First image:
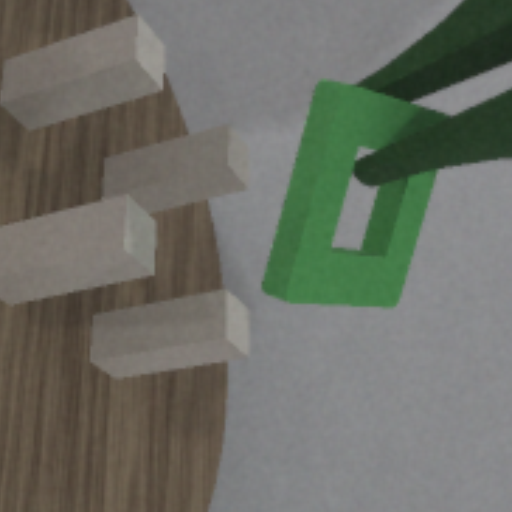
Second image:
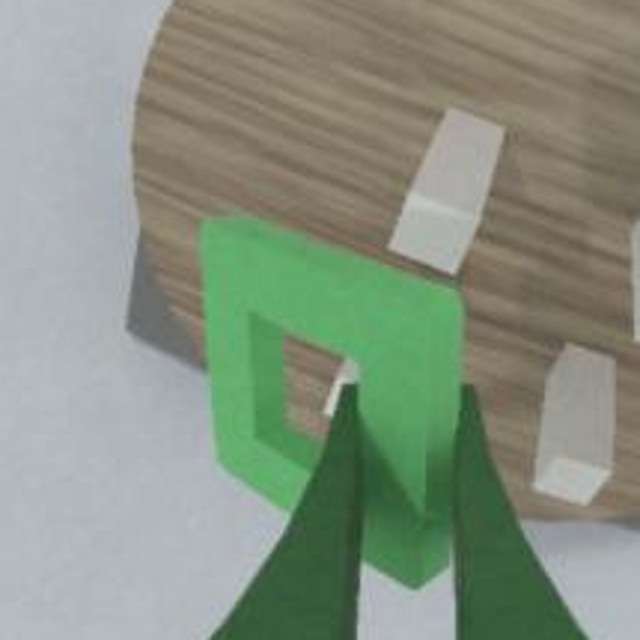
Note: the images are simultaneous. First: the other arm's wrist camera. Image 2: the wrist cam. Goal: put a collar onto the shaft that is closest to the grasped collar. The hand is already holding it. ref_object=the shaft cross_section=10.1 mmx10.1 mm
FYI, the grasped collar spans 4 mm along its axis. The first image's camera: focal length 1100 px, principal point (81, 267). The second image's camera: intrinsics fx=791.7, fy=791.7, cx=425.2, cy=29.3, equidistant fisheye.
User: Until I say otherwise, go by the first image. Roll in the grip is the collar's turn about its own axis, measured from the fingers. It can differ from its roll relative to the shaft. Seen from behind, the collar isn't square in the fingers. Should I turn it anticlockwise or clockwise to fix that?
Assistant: anticlockwise

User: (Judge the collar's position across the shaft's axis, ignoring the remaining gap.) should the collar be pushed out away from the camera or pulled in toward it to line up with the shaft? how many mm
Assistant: pushed out away from the camera, 4 mm

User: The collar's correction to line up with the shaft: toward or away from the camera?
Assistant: Away

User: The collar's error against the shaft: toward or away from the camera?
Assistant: Toward

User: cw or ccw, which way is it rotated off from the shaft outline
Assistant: ccw

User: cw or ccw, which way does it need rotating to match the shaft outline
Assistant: cw

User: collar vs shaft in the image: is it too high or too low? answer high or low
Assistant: low

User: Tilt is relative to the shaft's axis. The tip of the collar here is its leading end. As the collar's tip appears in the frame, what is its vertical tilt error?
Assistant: Tip tilted up

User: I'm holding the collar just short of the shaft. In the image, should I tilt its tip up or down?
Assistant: Down

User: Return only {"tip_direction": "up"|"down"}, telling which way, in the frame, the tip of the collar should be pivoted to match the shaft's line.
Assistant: {"tip_direction": "down"}

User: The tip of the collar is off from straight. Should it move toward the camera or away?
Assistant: toward
